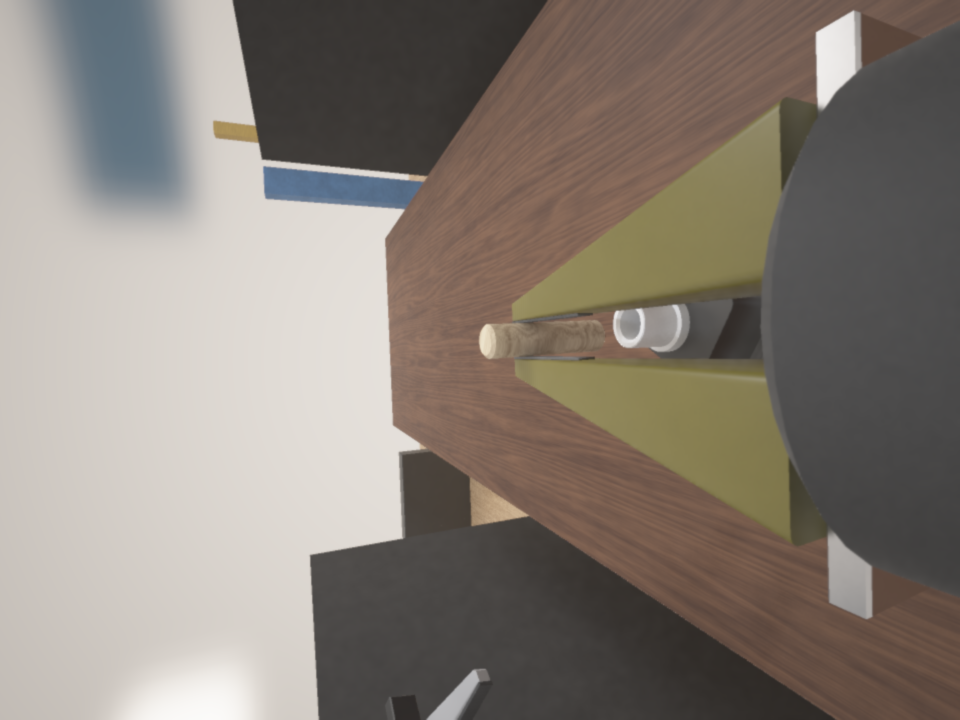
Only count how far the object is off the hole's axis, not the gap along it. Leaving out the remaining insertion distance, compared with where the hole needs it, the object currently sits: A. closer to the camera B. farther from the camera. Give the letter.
B
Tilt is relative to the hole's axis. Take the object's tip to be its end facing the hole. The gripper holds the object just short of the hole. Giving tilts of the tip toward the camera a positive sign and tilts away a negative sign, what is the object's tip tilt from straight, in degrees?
-3°
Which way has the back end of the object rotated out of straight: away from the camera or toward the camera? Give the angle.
Toward the camera, 3°
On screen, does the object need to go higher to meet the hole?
Yes
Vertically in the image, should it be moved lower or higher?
Higher
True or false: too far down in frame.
True
